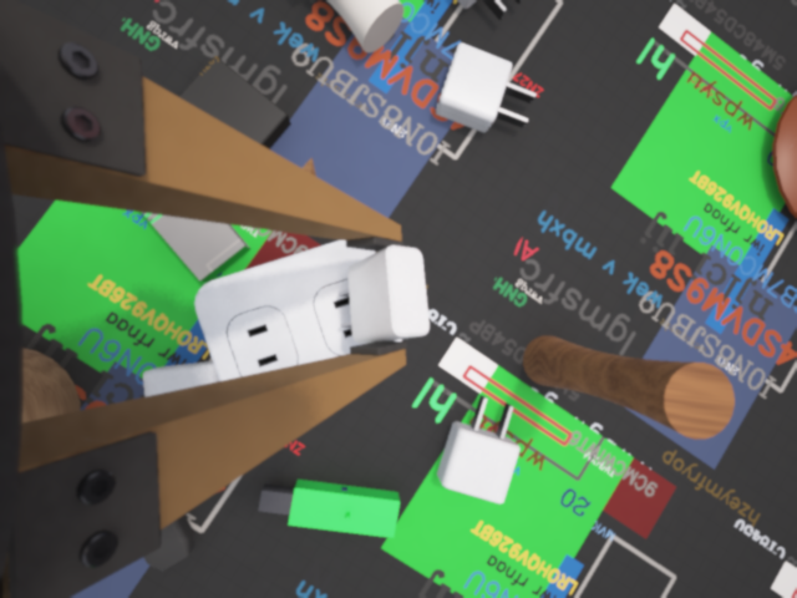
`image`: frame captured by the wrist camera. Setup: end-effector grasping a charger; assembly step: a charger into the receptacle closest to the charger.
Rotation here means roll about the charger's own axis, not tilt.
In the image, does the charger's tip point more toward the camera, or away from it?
away

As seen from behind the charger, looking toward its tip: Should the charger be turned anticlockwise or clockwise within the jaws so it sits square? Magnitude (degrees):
3° anticlockwise
